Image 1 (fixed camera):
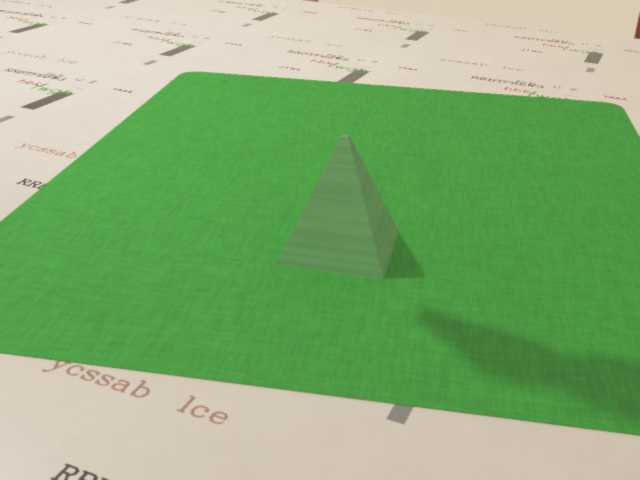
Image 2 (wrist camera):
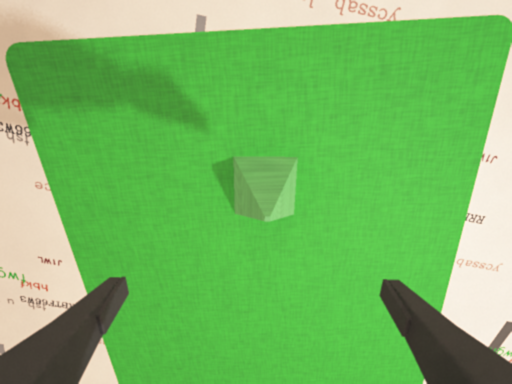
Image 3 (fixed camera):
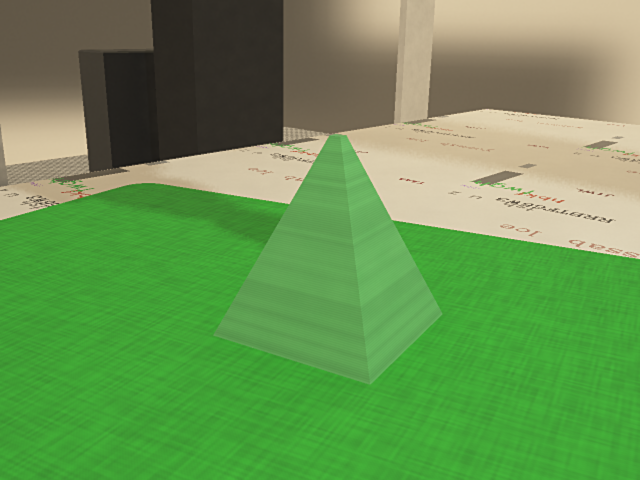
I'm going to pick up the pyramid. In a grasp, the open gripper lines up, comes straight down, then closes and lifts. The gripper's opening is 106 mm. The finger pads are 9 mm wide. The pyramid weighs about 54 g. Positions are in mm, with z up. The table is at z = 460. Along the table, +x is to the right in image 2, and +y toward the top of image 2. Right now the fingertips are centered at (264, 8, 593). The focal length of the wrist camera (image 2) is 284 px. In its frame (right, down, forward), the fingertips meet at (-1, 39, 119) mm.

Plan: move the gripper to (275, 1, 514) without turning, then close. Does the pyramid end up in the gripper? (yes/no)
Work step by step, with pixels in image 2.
Open fingertips: (194, 213) and (349, 215)
Their height above the table: 54 mm
Way in: clear.
The fingers overlap it by 5 mm from their tips.
Width at the pads: 7 mm
Once gripped, the pads press on it about 20° from head-on.
Weight: about 54 g
Center of mass: (265, 193), 0 mm horizontally from the middle of where it's gripped
The pads can hold that.
Answer: yes
